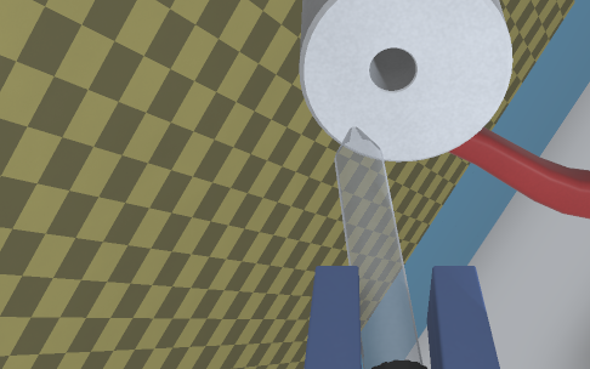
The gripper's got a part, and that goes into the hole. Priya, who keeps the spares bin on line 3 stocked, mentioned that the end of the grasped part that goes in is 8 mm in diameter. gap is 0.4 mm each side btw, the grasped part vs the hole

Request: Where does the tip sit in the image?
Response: (354, 131)
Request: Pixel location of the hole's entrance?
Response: (392, 70)
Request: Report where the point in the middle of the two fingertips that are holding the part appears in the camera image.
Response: (393, 295)
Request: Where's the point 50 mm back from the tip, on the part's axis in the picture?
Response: (392, 360)
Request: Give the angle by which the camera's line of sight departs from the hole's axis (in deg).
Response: 28 degrees
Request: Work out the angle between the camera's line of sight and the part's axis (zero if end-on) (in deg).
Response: 38 degrees
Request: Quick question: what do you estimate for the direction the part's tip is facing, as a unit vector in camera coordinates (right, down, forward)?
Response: [-0.09, -0.76, 0.64]
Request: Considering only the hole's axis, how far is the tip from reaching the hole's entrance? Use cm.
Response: 2.43 cm
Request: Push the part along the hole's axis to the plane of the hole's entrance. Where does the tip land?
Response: (351, 63)
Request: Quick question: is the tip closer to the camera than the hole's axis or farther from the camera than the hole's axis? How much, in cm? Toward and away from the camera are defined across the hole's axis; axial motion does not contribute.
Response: closer, 0.21 cm
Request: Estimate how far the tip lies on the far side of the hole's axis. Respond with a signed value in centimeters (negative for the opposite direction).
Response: -0.21
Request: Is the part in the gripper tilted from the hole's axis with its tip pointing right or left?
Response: left
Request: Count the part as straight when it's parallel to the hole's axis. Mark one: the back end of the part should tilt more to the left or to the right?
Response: left
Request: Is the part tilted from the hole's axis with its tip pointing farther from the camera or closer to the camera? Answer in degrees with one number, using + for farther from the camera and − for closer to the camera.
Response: -7
